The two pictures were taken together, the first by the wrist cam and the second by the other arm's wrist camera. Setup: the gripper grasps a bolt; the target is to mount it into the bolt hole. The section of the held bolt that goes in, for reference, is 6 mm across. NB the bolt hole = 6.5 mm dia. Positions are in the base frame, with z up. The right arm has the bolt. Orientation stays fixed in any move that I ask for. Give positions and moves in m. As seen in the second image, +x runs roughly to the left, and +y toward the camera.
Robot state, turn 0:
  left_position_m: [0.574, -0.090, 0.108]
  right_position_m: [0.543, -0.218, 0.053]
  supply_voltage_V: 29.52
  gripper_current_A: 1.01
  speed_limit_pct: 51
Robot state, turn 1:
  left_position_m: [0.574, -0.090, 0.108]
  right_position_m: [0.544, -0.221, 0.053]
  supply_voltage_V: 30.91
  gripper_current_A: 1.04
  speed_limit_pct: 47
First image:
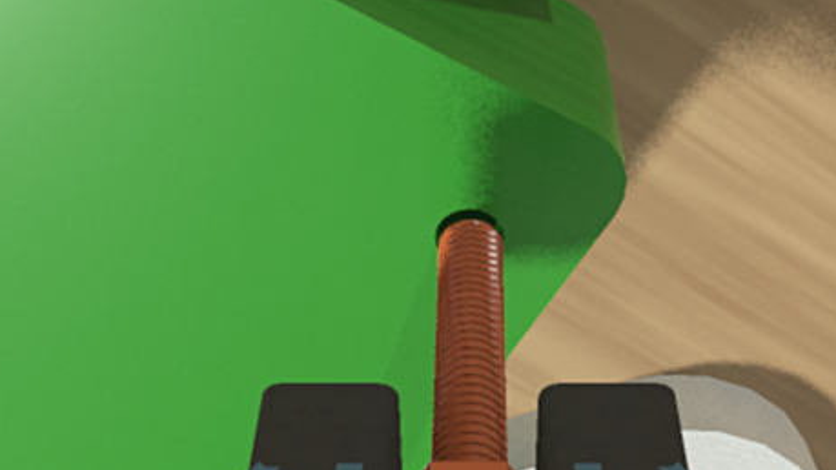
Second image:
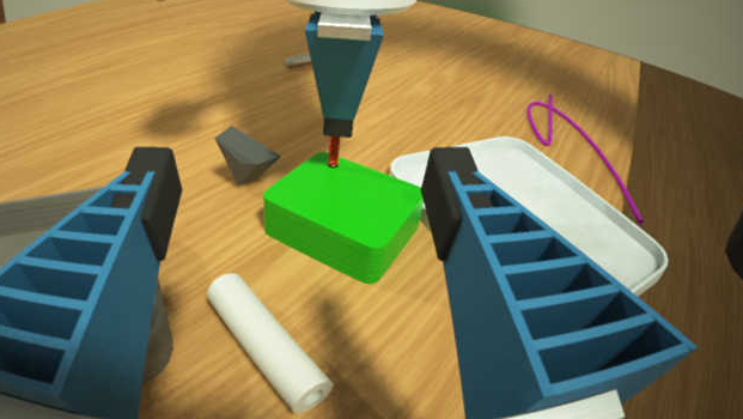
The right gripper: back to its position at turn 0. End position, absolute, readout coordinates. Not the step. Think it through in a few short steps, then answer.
Now at [0.544, -0.221, 0.053]
Move by [-0.001, 0.003, 0.000]
x: 0.544 - 0.001 = 0.543
y: -0.221 + 0.003 = -0.218
z: 0.053 + 0.000 = 0.053
So: [0.543, -0.218, 0.053]

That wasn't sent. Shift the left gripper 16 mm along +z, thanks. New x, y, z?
[0.574, -0.090, 0.124]
